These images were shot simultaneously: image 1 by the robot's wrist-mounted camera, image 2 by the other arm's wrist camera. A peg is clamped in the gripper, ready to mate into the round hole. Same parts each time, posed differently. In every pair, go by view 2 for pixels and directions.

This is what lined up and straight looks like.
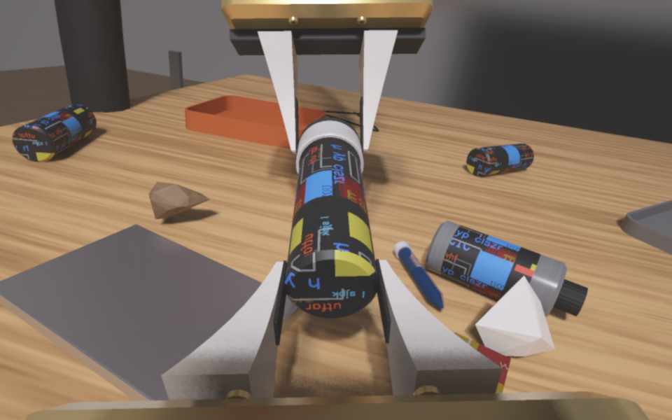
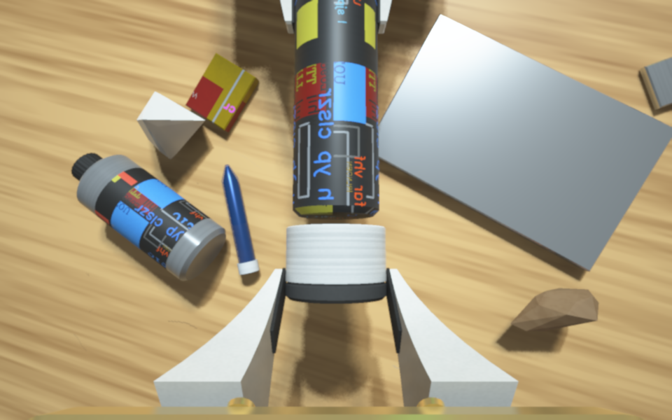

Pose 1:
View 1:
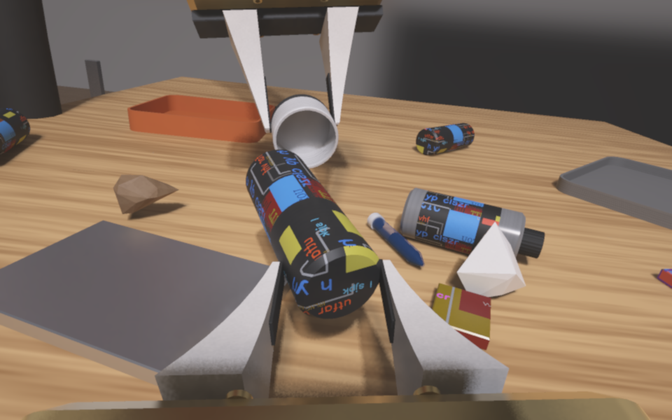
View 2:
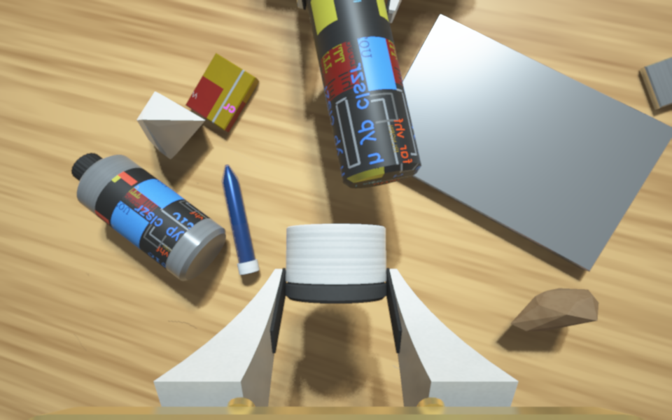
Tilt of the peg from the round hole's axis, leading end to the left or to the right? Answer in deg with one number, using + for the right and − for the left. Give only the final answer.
11
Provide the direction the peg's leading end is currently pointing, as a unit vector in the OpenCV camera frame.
[0.19, 0.98, -0.11]
